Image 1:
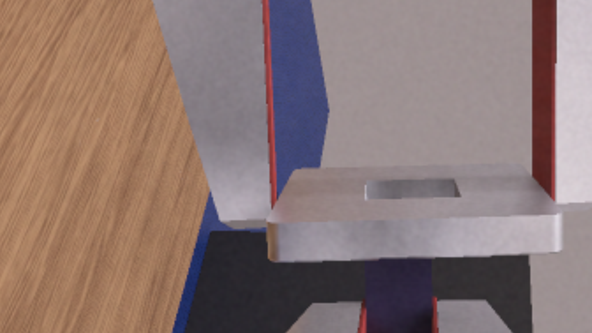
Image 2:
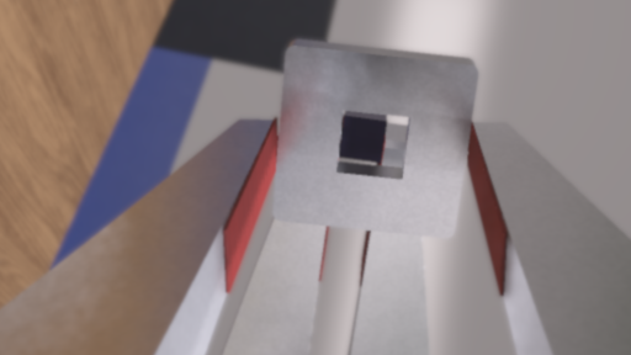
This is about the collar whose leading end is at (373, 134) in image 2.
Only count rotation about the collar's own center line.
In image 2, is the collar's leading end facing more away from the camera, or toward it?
away
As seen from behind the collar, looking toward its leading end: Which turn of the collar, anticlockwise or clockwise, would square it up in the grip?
anticlockwise
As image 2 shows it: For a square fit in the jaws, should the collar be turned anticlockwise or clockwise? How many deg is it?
6° anticlockwise
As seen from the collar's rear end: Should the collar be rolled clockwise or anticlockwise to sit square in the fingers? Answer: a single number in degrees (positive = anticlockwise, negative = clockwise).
6
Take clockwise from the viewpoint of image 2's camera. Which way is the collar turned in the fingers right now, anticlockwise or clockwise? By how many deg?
6° clockwise
